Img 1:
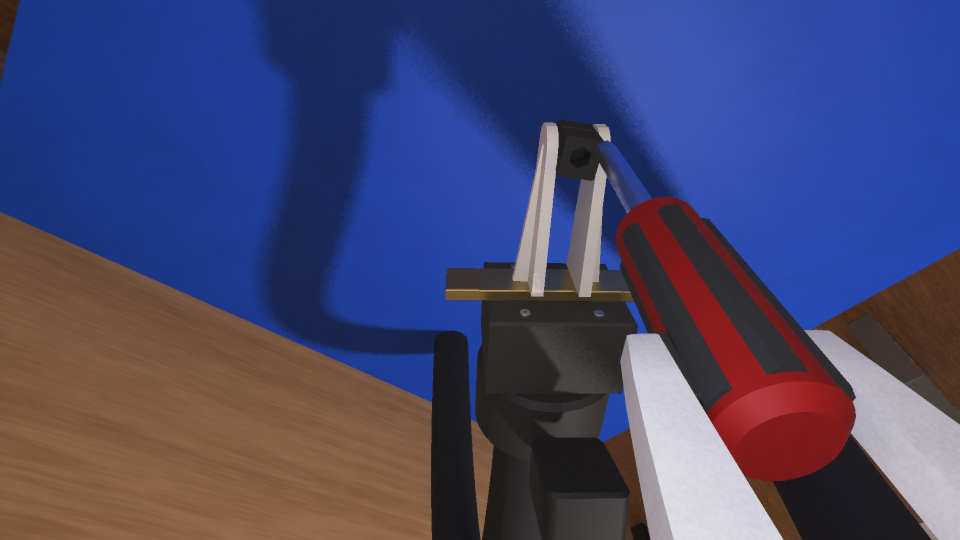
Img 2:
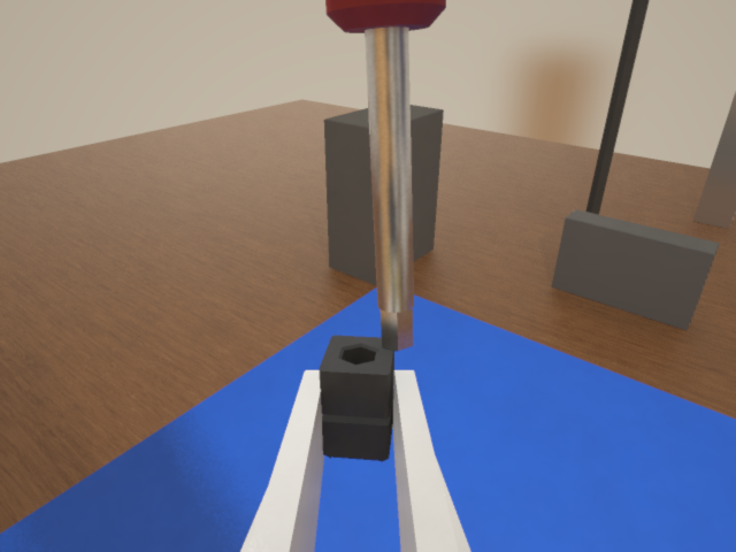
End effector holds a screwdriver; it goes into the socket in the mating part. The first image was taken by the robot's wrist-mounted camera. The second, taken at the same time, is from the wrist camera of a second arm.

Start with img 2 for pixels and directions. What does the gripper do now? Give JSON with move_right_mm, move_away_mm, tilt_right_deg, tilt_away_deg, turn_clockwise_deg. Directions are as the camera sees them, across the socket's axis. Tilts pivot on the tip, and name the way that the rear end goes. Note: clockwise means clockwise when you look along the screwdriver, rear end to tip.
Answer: {"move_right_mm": -8.8, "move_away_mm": -4.0, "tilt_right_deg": 3, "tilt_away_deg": 0, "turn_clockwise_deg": 7}
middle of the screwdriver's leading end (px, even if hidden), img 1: (605,150)
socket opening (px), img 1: (580,158)
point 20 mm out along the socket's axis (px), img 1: (592,178)
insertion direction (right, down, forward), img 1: [-0.03, -0.54, 0.84]
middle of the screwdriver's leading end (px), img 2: (397,344)
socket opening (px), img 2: (358,353)
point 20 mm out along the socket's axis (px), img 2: (357,270)
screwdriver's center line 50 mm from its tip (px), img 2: (389,121)
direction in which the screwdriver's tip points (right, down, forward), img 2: [0.05, 0.93, 0.35]
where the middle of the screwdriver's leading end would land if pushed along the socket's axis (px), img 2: (397,345)
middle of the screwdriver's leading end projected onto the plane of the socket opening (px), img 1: (604,149)
